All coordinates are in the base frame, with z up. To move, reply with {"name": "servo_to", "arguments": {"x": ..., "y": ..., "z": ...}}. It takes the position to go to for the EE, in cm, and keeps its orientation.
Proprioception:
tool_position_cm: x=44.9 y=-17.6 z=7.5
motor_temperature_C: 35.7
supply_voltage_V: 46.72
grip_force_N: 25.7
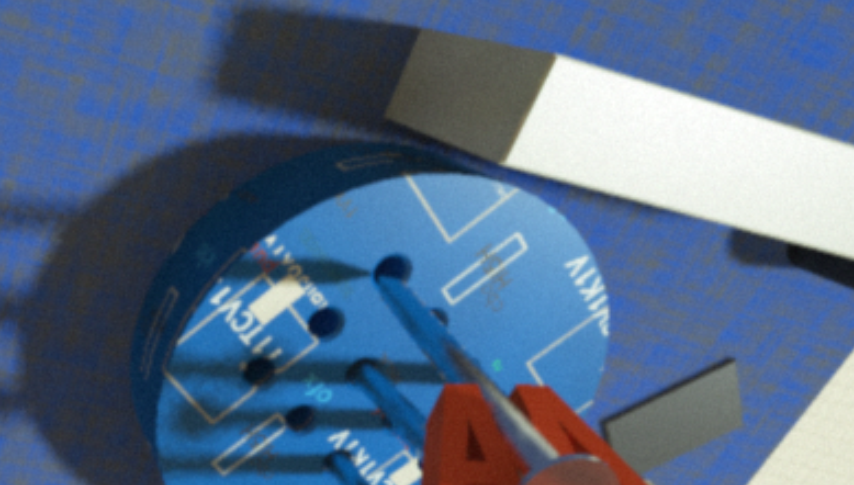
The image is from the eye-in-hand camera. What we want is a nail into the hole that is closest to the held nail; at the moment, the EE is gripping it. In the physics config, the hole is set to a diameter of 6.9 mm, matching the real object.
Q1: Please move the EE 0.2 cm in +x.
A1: {"name": "servo_to", "arguments": {"x": 45.1, "y": -17.6, "z": 7.5}}
